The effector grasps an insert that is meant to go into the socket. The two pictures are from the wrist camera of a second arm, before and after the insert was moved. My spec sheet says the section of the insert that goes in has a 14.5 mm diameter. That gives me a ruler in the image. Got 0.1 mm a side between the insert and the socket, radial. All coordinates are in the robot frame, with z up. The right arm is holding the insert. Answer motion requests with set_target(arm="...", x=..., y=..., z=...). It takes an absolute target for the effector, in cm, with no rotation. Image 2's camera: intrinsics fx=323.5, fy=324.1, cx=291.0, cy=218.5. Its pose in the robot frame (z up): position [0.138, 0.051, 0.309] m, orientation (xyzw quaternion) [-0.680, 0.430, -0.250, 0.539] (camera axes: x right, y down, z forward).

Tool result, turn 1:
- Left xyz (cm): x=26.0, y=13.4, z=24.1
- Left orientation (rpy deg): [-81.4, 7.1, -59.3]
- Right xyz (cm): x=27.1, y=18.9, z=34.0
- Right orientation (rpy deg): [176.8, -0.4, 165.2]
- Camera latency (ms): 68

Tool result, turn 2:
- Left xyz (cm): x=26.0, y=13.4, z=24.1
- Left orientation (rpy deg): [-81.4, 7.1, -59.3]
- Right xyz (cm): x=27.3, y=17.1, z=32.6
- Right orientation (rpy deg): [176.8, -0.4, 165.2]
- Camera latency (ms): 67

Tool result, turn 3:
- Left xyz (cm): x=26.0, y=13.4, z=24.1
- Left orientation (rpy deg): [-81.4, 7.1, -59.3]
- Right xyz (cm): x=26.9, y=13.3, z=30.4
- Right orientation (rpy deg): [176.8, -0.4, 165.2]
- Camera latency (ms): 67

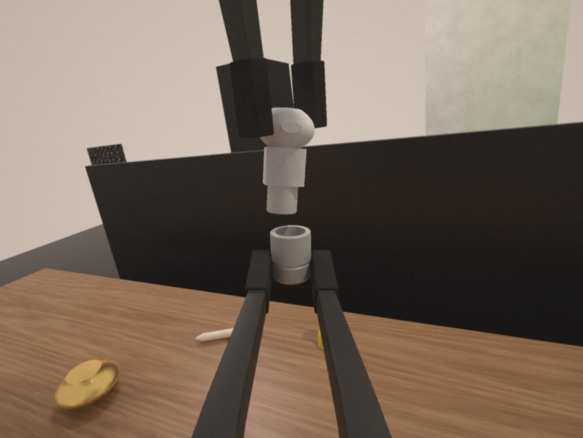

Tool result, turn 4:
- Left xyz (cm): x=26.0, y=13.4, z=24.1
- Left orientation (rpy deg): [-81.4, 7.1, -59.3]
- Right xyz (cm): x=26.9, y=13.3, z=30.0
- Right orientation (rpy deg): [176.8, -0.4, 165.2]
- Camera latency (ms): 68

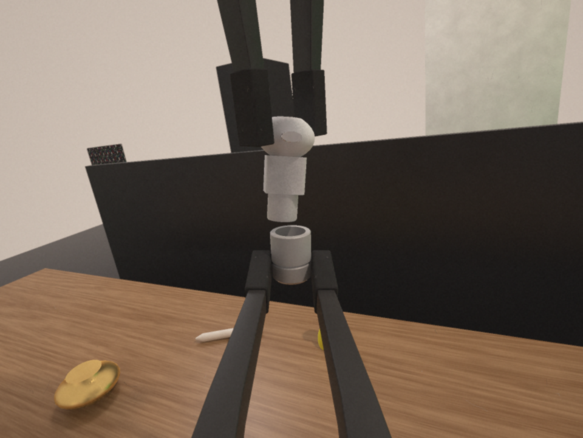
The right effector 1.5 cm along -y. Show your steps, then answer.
Now at x=26.9, y=13.3, z=30.0
Move by x=0.0, y=-1.5, z=0.0
x: 26.9 + 0.0 = 26.9
y: 13.3 - 1.5 = 11.8
z: 30.0 + 0.0 = 30.0
=> set_target(arm="right", x=26.9, y=11.8, z=30.0)
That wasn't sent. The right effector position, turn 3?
x=26.9, y=13.3, z=30.4
